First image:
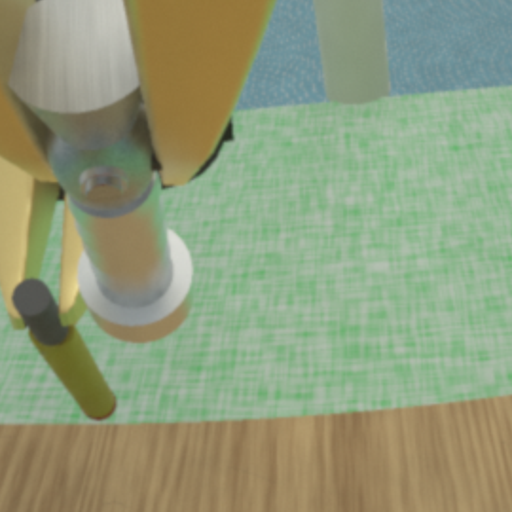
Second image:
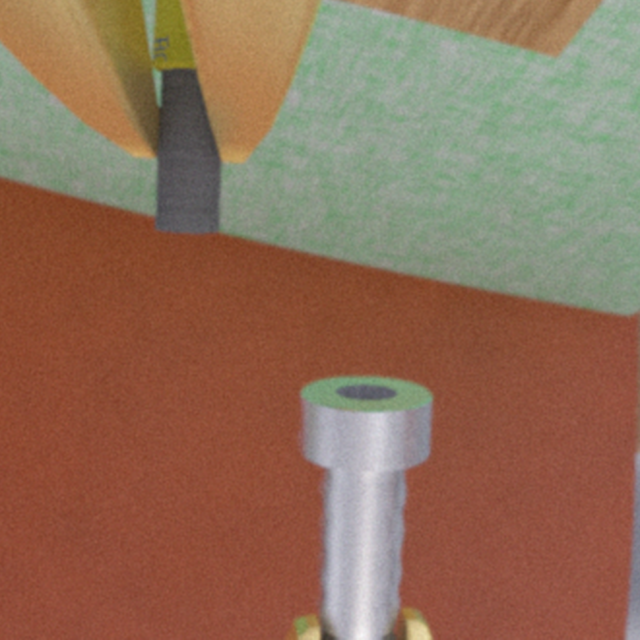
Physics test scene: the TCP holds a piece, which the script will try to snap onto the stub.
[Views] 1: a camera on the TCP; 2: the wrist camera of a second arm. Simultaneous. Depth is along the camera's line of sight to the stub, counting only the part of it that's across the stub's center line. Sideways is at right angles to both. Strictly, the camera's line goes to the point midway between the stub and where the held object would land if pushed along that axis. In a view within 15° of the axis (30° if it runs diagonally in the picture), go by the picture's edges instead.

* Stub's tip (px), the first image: (30, 296)
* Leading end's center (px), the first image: (140, 292)
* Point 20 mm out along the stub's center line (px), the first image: (7, 257)
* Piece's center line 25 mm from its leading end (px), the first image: (122, 226)
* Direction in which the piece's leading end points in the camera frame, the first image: [-0.05, 0.56, 0.83]
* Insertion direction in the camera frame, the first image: [-0.05, 0.55, 0.83]
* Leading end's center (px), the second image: (366, 392)
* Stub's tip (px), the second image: (187, 230)
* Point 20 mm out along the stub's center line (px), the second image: (185, 380)
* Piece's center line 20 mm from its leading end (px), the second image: (361, 516)
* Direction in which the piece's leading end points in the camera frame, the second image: [0.03, -1.00, 0.07]
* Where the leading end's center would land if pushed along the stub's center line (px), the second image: (372, 230)
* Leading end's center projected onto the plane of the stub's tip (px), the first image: (152, 335)

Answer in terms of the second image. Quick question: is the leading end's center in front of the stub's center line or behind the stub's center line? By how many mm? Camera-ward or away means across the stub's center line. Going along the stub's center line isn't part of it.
10.1 mm behind

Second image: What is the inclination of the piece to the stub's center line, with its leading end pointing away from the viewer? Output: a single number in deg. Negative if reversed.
0.7

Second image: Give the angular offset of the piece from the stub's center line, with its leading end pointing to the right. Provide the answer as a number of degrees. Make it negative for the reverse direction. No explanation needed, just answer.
0.0

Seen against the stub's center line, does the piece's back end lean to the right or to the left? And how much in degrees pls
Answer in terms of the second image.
0.0°
